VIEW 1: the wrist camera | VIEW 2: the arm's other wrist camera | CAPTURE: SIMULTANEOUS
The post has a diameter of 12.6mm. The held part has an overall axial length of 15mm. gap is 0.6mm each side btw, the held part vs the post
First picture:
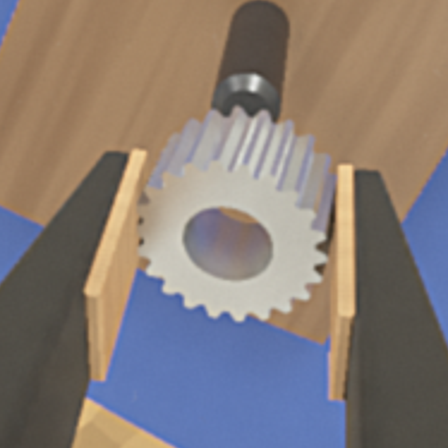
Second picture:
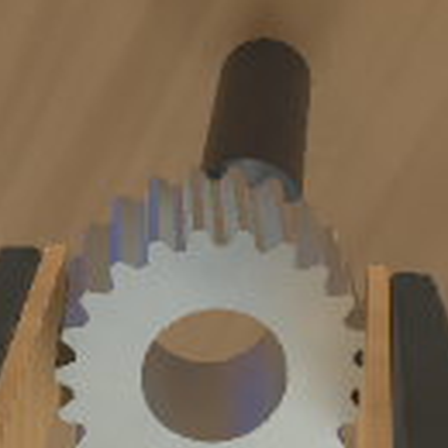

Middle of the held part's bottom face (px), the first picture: [248, 187]
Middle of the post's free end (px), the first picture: [245, 111]
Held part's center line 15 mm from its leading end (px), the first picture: [228, 243]
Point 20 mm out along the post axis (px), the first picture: [235, 166]
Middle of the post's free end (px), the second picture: [245, 216]
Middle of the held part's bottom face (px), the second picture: [208, 300]
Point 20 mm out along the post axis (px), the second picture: [232, 307]
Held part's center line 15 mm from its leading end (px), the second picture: [214, 374]
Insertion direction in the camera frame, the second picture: [0.03, -0.31, 0.95]
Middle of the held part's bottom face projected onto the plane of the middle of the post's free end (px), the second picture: [226, 198]
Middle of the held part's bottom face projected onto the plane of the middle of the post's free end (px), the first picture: [257, 123]
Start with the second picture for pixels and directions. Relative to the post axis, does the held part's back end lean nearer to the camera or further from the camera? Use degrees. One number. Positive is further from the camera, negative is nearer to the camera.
-5
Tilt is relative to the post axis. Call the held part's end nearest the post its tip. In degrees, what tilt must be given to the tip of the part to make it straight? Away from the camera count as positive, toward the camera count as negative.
-5°
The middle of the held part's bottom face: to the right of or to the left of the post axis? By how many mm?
Left, 2.5 mm
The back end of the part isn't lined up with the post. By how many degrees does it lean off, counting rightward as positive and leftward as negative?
+7°
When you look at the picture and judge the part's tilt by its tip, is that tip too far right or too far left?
The tip is too far left.
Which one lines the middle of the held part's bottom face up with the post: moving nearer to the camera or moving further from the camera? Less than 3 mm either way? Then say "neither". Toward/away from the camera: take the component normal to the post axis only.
neither
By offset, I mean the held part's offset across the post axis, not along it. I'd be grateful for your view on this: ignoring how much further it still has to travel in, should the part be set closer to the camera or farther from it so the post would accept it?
farther
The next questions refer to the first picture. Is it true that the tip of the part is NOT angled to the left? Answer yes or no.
yes
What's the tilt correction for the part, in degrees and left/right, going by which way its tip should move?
7° left
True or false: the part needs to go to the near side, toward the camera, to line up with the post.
True
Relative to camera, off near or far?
Far
